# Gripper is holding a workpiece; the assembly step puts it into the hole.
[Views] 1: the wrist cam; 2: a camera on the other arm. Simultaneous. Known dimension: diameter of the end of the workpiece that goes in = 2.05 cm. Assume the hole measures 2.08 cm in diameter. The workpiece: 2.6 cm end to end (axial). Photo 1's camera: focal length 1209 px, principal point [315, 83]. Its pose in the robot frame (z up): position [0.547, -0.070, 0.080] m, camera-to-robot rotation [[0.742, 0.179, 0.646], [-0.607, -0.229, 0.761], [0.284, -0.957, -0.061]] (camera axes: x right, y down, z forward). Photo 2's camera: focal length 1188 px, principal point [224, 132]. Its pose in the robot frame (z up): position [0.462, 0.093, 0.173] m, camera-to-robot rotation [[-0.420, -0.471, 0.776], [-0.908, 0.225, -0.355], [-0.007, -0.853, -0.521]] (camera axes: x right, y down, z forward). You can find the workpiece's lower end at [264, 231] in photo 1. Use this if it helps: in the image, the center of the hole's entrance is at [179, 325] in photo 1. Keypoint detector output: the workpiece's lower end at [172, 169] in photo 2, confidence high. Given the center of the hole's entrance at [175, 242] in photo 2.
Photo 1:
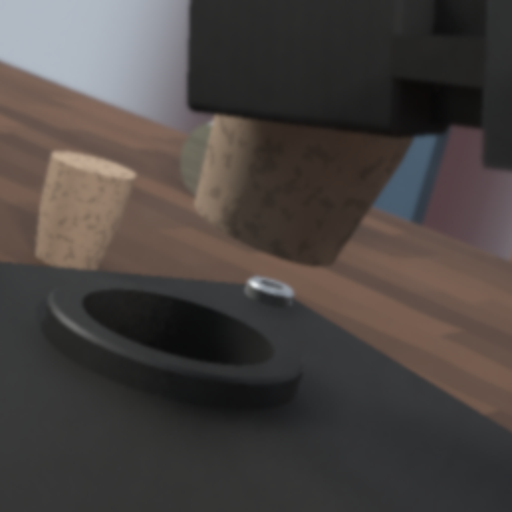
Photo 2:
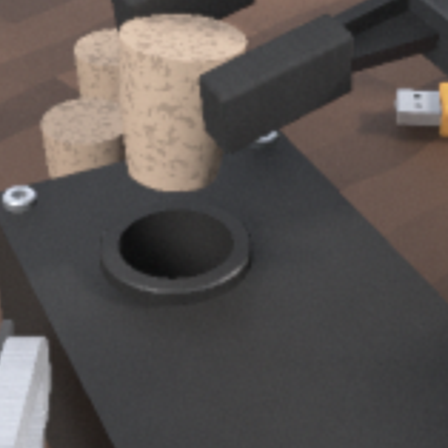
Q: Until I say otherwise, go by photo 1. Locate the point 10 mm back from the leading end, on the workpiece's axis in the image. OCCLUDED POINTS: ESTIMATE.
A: [302, 145]

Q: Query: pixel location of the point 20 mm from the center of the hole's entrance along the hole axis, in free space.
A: [232, 142]

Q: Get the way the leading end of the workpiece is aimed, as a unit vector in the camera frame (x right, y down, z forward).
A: [-0.39, 0.91, 0.12]

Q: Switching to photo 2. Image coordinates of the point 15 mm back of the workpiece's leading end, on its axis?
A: [178, 93]

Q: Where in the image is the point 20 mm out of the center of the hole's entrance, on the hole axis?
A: [172, 149]

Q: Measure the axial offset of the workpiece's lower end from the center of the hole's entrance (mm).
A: 11.7

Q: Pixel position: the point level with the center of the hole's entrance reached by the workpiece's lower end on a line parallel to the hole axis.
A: [174, 222]

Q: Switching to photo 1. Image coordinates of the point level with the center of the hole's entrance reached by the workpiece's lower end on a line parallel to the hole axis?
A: [233, 335]

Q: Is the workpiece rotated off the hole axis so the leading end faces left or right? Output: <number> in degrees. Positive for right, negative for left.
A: -7

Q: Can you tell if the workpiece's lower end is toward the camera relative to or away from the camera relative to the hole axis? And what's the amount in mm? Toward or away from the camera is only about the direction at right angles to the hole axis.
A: 1.9 mm away

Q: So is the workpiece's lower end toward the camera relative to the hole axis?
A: no

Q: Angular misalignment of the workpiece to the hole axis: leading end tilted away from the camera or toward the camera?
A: away

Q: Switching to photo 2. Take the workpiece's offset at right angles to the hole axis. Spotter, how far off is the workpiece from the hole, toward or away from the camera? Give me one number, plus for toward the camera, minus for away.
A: -6.1 mm

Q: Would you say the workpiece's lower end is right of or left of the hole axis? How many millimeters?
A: 0.1 mm left

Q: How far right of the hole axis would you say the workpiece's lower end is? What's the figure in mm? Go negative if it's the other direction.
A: -0.1

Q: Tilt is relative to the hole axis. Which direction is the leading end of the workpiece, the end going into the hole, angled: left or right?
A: left

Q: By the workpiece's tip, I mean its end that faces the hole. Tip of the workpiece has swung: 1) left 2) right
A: 1
